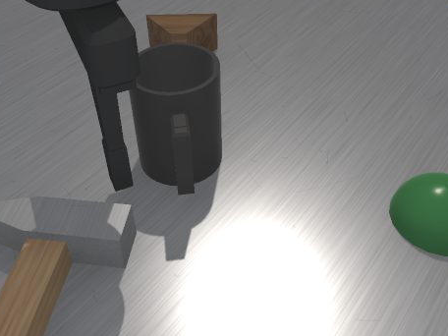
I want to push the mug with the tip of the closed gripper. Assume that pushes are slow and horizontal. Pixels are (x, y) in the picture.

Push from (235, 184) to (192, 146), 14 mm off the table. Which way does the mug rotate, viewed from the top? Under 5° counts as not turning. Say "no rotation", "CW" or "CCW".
CCW
